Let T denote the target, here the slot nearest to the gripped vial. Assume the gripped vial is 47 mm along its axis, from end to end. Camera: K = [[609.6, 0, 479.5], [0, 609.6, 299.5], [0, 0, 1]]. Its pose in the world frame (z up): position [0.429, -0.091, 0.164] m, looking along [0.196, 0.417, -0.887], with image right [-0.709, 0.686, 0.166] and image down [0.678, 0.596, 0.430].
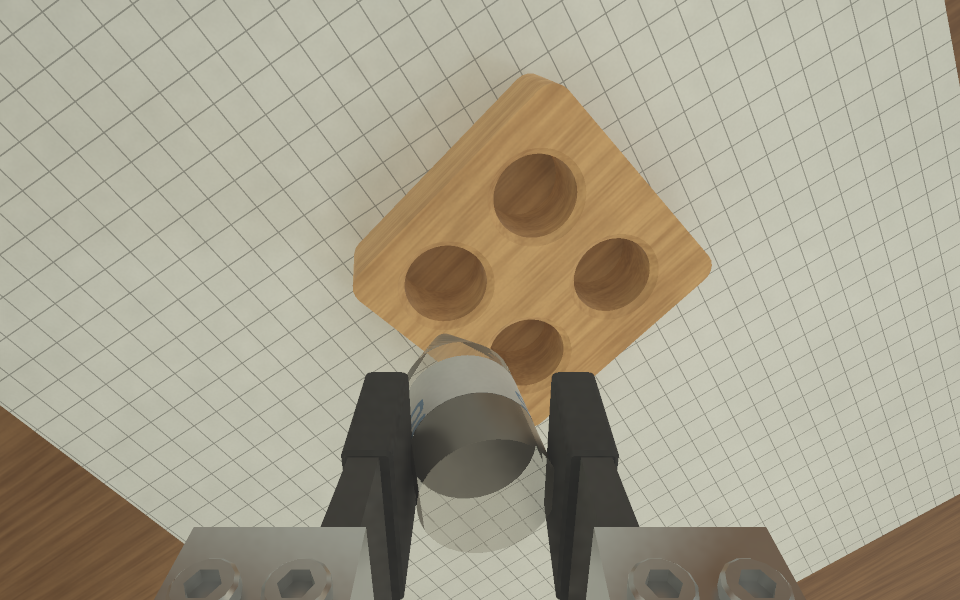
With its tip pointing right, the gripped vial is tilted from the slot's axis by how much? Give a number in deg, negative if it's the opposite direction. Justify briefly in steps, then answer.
Tip at (444, 344)
30 mm back along its center line: (468, 427)
If it were straight, that would be at (464, 431)
The difference has a component of 4.9 px right
At about 5.9 px/mm, that's 4.9 / 5.9 = 0.8 mm
Its rear end leans asin(0.8 / 30) = 2° that way, so its tip points left
=> -2
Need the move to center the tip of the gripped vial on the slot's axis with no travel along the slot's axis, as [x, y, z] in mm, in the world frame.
[-2.9, 2.8, 0.0]
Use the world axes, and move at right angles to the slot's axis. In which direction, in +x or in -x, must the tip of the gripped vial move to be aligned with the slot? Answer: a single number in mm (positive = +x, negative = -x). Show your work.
Move right ≈ 3.9 mm, along [-0.84, 0.54, 0.00]
Move away from the camera ≈ 0.8 mm, along [0.54, 0.84, 0.00]
x: 3.9 × -0.84 + 0.8 × 0.54 = -2.8 mm
=> -2.8
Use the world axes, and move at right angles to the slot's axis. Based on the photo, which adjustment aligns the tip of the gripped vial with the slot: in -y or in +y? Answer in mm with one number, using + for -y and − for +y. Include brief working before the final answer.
Move right ≈ 3.9 mm, along [-0.84, 0.54, 0.00]
Move away from the camera ≈ 0.8 mm, along [0.54, 0.84, 0.00]
y: 3.9 × 0.54 + 0.8 × 0.84 = 2.8 mm
=> -2.8
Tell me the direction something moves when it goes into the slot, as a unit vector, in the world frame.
[0.00, 0.00, -1.00]
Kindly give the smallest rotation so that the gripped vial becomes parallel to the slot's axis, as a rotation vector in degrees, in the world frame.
[0, 2, 0]
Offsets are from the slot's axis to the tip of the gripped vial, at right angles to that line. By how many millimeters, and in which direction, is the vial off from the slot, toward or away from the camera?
0.8 mm toward the camera
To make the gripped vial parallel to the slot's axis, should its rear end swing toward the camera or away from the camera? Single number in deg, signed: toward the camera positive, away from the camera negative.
-1
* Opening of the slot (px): (446, 287)
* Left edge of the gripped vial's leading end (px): (432, 347)
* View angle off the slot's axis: 25°
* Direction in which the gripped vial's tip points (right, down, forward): [-0.19, -0.40, 0.90]
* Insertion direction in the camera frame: [-0.17, -0.43, 0.89]
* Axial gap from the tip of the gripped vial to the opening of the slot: 29.0 mm
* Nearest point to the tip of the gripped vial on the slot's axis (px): (462, 342)
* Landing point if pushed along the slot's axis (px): (431, 288)
